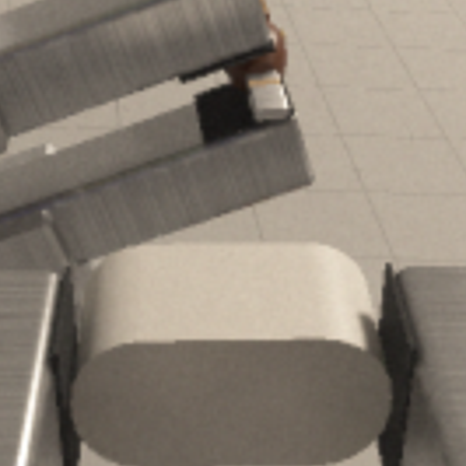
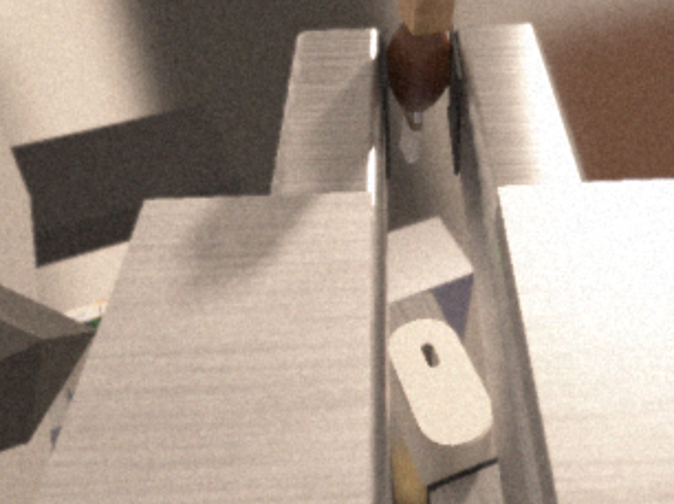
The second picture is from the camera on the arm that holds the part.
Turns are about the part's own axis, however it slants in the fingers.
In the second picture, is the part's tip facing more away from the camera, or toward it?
away
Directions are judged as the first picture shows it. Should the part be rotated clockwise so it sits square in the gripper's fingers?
no
